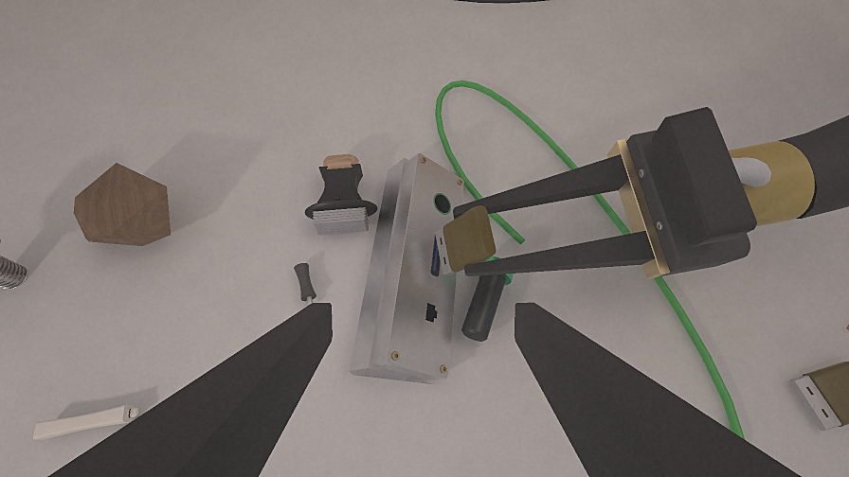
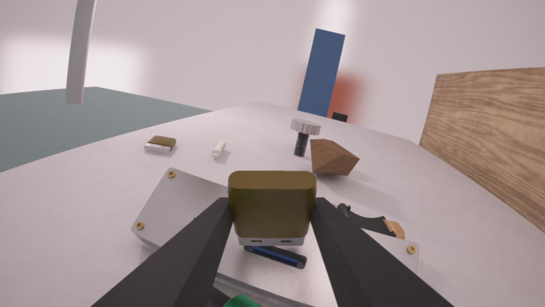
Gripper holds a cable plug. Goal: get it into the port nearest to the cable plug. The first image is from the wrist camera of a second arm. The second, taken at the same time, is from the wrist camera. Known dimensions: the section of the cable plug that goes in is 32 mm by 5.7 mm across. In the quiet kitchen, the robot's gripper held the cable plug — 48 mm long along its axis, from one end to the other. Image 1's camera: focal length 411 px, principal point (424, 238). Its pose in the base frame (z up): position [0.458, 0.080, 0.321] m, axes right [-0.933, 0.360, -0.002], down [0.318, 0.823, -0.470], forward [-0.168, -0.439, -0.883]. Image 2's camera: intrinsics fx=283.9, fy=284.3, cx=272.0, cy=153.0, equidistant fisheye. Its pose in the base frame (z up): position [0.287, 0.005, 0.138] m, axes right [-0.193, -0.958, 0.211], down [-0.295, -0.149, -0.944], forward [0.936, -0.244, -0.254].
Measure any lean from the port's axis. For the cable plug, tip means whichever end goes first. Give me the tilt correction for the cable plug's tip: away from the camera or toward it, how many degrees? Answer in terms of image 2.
Away from the camera, 6.9°
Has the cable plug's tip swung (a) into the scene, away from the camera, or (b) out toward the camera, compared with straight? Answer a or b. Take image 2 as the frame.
b
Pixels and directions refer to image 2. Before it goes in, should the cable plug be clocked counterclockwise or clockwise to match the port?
clockwise
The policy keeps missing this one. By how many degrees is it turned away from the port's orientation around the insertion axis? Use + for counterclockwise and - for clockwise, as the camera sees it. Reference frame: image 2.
20.3°
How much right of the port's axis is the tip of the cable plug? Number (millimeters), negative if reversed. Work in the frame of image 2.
-2
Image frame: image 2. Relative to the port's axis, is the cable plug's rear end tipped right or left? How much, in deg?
right, 1.0 degrees
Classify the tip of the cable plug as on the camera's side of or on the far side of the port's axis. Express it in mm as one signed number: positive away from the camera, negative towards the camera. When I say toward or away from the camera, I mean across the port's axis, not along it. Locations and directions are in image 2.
4
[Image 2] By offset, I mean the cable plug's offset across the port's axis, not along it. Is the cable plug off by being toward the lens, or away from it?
Away from the lens, 4 mm.
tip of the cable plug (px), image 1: (442, 253)
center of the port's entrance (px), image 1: (436, 254)
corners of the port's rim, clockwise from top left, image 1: (435, 233), (442, 236), (438, 276), (431, 273)
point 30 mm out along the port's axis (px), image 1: (465, 242)
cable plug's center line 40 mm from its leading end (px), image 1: (477, 234)
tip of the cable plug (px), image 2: (271, 241)
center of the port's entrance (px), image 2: (275, 253)
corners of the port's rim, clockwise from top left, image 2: (248, 238), (306, 257), (302, 268), (243, 248)
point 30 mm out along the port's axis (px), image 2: (275, 232)
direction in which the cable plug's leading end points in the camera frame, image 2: [-0.01, 0.70, 0.71]
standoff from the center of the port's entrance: 9 mm
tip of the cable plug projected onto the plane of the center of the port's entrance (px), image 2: (271, 247)
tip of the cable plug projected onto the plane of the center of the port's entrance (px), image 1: (433, 256)
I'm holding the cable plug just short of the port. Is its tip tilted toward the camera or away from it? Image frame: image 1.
Away from the camera.
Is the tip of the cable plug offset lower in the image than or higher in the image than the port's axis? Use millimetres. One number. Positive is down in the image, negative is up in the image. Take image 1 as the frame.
1
